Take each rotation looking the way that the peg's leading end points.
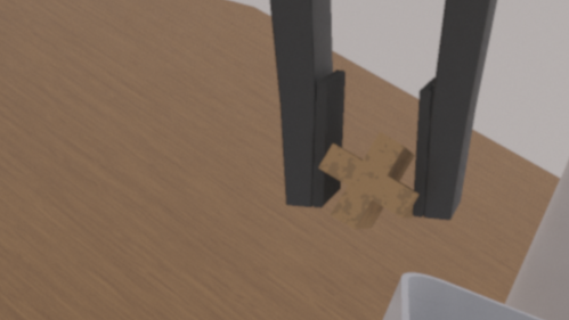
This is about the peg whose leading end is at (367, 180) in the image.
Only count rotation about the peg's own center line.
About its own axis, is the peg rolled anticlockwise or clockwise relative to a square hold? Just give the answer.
Anticlockwise

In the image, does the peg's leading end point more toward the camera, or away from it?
Toward
